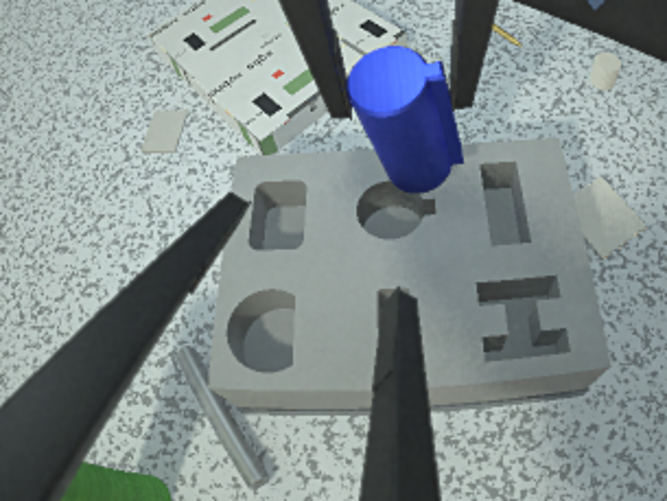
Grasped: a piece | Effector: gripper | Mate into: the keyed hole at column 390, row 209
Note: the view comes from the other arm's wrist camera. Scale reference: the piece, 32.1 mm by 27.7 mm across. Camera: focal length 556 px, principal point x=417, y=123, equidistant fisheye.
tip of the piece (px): x=419, y=164
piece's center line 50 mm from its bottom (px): x=394, y=97
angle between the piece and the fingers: 8.6°
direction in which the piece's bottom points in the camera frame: [0.17, 0.51, 0.84]
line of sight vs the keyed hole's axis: 30.9°
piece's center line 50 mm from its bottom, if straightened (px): x=416, y=79
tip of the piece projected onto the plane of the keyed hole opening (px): x=420, y=177
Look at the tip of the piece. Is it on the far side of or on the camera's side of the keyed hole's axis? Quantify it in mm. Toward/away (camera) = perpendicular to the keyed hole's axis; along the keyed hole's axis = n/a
far side, 14.3 mm
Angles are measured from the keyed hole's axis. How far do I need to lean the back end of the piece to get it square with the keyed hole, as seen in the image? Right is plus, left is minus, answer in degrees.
9.1°
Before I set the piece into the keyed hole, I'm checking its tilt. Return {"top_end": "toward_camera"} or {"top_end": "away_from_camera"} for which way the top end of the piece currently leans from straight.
{"top_end": "toward_camera"}
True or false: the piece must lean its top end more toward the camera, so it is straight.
False
